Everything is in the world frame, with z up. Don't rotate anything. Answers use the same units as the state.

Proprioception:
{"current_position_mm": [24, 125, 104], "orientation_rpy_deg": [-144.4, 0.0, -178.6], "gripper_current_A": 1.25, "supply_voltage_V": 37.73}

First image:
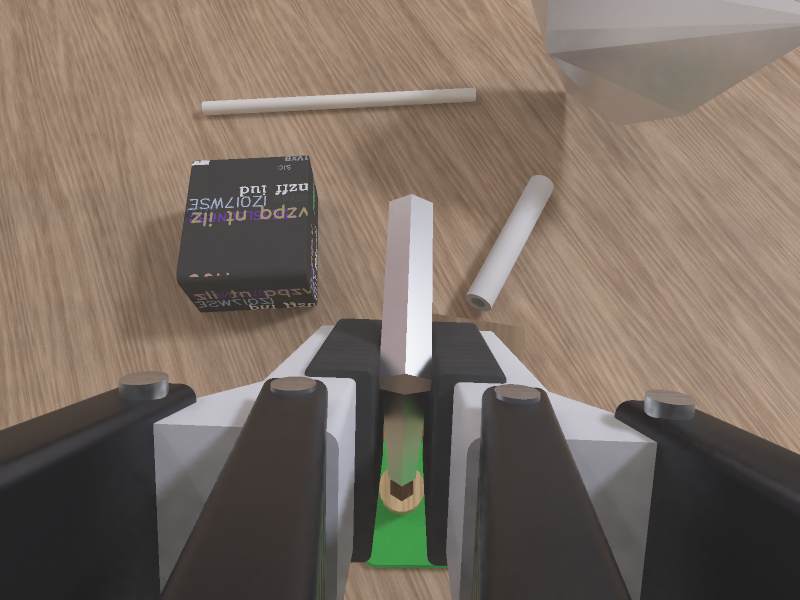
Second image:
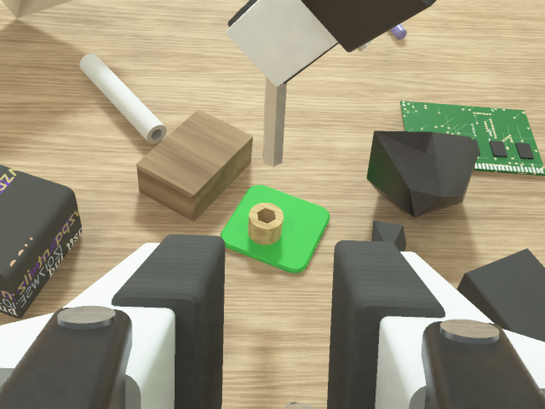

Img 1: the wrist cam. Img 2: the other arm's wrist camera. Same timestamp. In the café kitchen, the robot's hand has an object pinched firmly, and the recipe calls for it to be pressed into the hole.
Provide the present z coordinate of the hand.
104
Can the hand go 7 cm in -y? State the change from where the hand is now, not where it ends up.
[0, -70, 0]
